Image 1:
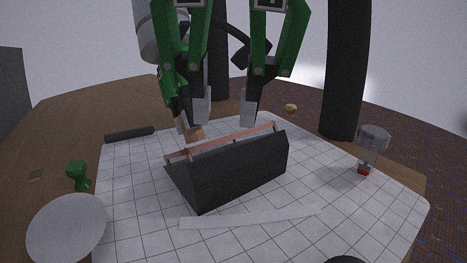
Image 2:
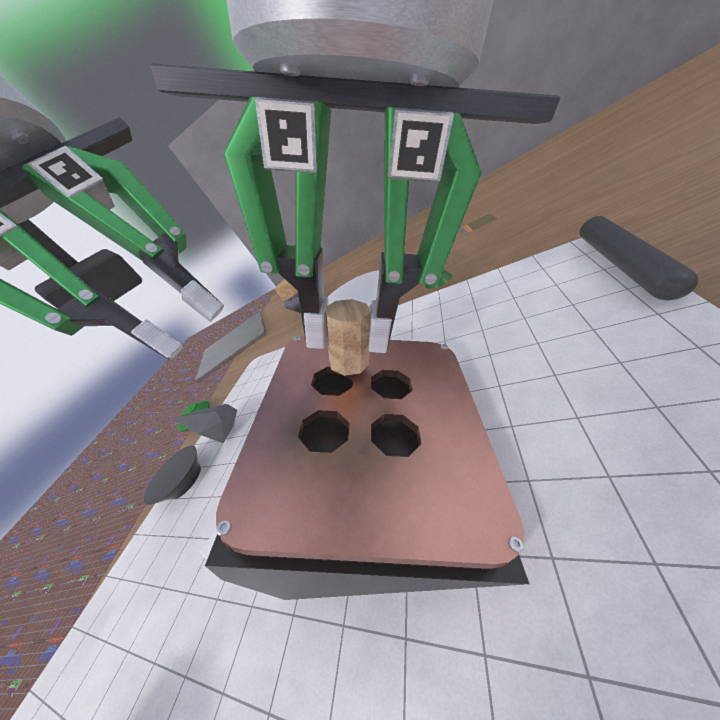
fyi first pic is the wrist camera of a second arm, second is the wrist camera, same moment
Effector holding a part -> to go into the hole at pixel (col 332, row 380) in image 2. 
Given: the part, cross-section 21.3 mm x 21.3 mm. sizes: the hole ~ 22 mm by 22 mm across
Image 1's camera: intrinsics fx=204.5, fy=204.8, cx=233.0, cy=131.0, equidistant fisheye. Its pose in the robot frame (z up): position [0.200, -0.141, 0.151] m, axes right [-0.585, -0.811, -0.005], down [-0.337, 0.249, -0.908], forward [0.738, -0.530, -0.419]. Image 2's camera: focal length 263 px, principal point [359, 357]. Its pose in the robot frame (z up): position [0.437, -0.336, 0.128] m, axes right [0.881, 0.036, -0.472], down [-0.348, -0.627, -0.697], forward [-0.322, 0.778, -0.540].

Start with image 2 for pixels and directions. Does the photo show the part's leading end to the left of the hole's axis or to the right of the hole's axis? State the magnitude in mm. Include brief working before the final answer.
Tip at [348, 361], hole at [332, 380]
Gap along the axis ≈ 4.0 mm
Pushed straight in, it lands at [348, 367]
Its miss has a component of 16.2 px to the right
Scale that way ≈ 1.8 px/mm
Offset = 16.2 / 1.8 = 9.0 mm
Final answer: right, 9.0 mm
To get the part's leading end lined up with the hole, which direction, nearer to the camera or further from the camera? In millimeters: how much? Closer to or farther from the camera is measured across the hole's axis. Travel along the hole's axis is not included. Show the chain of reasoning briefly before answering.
Image 2: tip at [348, 361], hole at [332, 380]
Image 1: tip at [196, 141], hole at [209, 141]
Let g be the gap along the axis, d the offset away from image 2's camera, and s the offset to the right in image 2
s ≈ 9.0 mm
In image 2 it looks 10.1 mm out along the axis: 0.72 g + 0.69 d - 0.03 s = 10.1
In image 1 it looks 4.0 mm out along the axis: 1.0 g = 4.0
Solving: g = 4.0 mm, d = 10.9 mm
Final answer: nearer, 10.9 mm
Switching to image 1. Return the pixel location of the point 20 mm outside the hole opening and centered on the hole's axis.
[203, 123]
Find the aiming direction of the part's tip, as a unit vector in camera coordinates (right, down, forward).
[0.28, 0.96, 0.02]
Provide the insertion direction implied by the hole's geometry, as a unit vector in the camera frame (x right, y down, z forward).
[0.30, 0.95, -0.01]
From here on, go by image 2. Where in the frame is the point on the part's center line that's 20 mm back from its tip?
[348, 332]
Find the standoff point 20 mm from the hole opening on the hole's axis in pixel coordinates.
[331, 351]
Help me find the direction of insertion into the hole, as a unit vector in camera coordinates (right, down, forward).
[-0.04, 0.78, 0.63]
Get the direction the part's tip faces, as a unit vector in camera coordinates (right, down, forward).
[-0.01, 0.78, 0.63]
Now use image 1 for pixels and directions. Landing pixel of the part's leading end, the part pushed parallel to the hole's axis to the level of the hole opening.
[197, 145]
